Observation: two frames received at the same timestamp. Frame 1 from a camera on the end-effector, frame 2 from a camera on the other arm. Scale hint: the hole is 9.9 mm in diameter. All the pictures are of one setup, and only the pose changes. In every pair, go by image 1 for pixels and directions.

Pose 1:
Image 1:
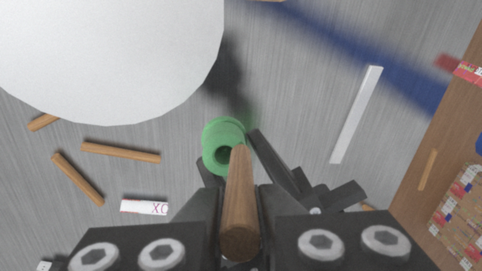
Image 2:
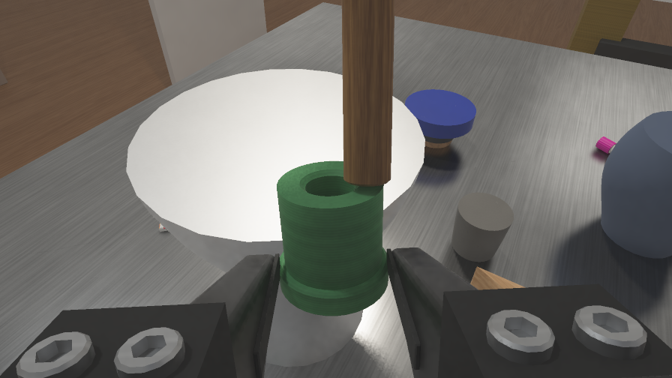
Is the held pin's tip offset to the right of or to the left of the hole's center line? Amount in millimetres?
right, 7 mm

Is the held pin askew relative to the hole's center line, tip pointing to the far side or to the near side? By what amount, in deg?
far side, 11°

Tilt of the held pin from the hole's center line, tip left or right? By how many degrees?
right, 3°

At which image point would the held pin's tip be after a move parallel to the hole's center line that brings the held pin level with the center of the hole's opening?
[240, 152]

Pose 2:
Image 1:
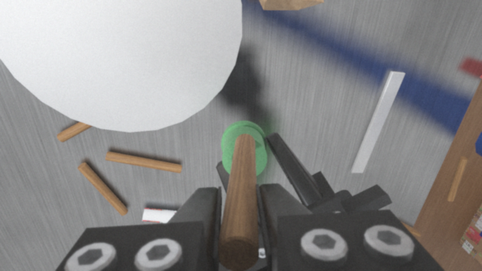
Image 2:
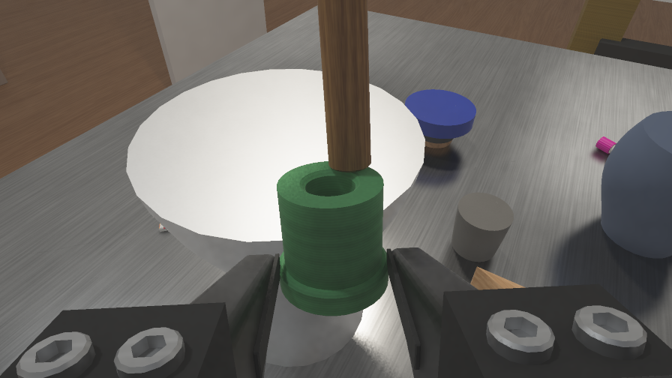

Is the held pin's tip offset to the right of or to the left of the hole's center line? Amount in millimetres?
right, 1 mm

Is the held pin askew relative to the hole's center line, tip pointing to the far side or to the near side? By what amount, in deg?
far side, 2°

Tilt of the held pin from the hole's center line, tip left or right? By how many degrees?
right, 2°

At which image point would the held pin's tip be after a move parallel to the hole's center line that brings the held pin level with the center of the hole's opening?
[245, 142]

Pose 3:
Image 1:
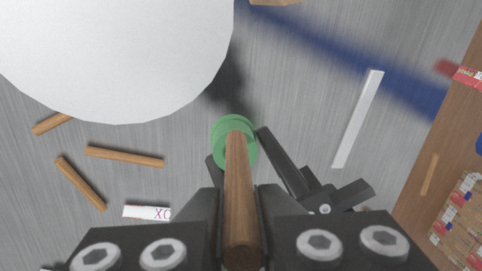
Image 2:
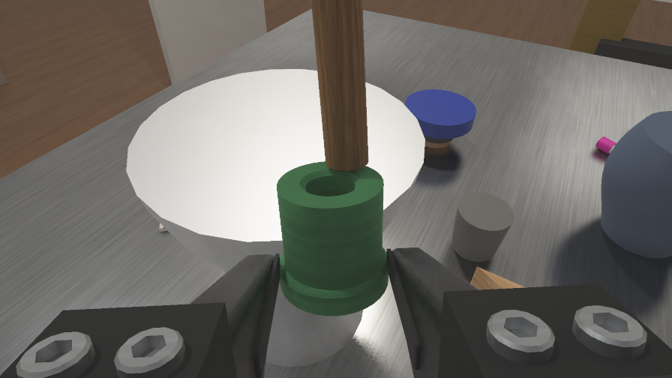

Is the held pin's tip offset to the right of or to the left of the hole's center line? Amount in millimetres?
right, 1 mm

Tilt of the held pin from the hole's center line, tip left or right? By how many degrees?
right, 2°

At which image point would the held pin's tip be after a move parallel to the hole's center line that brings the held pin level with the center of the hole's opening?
[235, 137]

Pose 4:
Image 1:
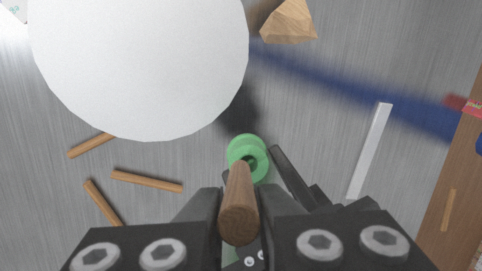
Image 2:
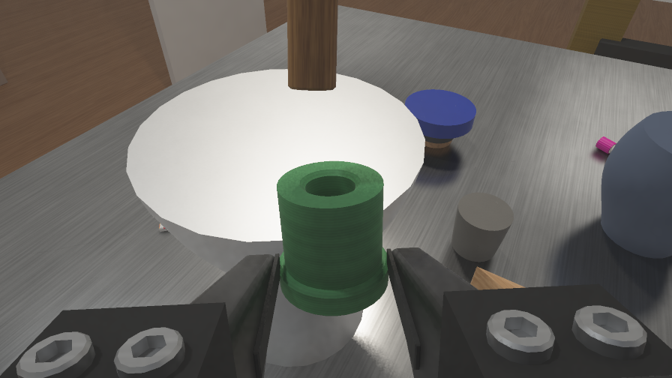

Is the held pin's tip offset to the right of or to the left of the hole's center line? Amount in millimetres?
left, 4 mm

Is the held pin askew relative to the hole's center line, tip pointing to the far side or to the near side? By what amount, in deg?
far side, 9°

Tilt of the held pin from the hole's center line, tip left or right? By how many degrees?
0°

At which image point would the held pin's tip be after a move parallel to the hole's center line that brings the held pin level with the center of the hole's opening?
[239, 159]

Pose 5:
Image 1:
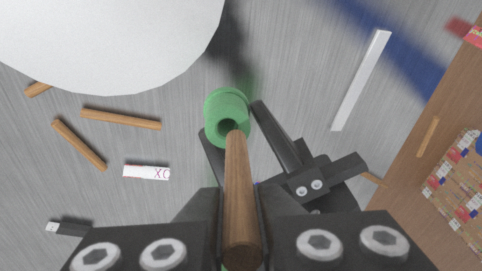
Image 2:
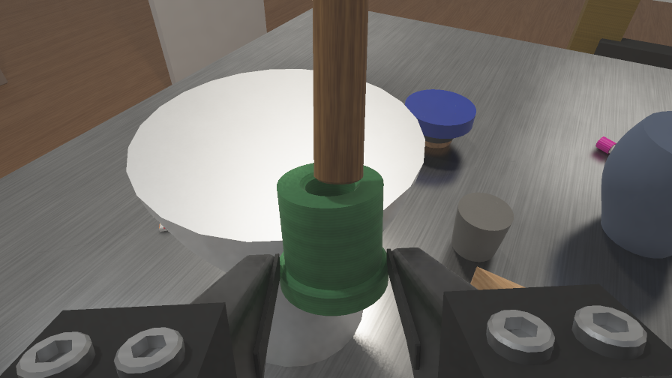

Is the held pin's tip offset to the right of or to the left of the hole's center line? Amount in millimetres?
right, 3 mm

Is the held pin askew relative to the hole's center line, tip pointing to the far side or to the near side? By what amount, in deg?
far side, 9°

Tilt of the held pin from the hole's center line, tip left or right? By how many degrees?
right, 1°

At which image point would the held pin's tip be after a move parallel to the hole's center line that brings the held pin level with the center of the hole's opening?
[235, 135]
